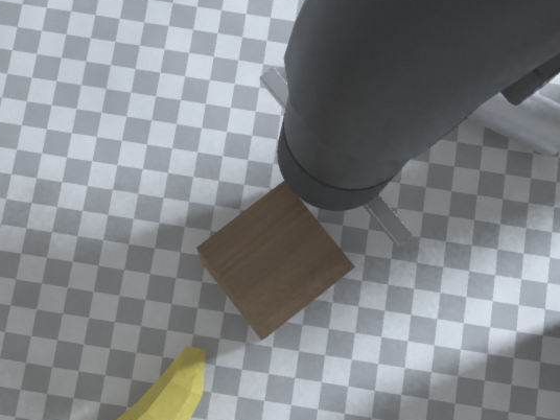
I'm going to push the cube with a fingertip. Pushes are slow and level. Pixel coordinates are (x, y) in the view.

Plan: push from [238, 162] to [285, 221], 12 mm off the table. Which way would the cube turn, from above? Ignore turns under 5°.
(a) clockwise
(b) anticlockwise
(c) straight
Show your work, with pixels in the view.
In the view, it goes mostly down.
The center of mass is at [272, 264]. Projected to the push's height, it's at [270, 268].
The push's line passes right of the center of mass.
Pushing down, right of the center of mass, turns it clockwise.
Answer: a
